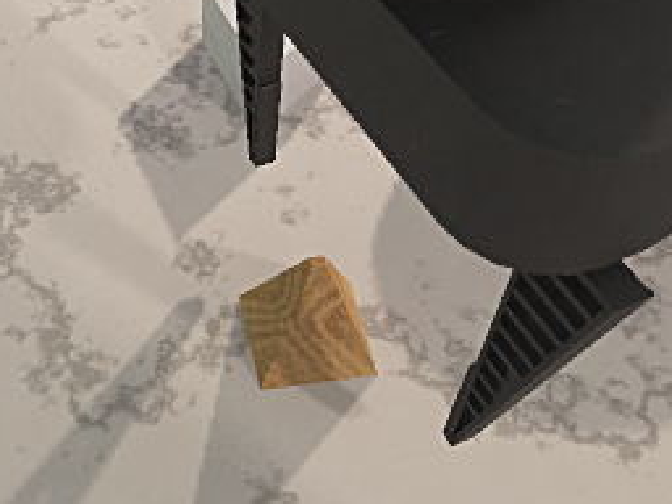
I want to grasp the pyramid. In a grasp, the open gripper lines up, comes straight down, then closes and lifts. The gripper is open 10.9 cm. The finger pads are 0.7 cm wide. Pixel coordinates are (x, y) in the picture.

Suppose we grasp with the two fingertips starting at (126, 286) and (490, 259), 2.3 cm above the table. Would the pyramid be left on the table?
No.
